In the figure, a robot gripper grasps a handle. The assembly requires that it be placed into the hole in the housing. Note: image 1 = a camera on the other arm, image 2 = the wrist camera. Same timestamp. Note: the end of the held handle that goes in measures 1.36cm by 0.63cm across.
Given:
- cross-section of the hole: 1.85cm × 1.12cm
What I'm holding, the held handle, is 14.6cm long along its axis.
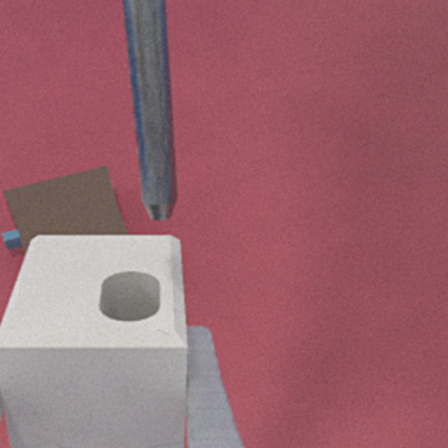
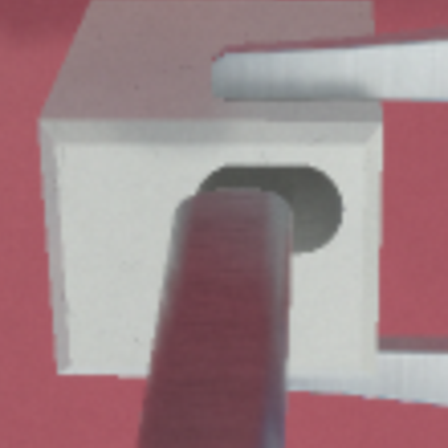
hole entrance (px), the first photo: (130, 294)
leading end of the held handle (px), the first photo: (160, 210)
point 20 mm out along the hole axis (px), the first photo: (127, 193)
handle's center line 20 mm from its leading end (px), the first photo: (151, 94)
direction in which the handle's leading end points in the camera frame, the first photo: [0.08, 0.82, 0.57]
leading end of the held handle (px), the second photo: (234, 205)
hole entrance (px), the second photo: (268, 209)
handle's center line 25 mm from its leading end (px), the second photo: (225, 302)
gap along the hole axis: 15.3 mm
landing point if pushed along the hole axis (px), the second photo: (239, 164)
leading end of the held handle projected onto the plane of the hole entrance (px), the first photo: (160, 285)
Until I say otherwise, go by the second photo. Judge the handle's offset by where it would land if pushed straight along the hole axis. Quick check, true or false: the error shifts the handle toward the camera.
True
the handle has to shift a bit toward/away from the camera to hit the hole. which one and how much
away, 5.2 mm
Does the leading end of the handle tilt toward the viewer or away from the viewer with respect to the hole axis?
toward
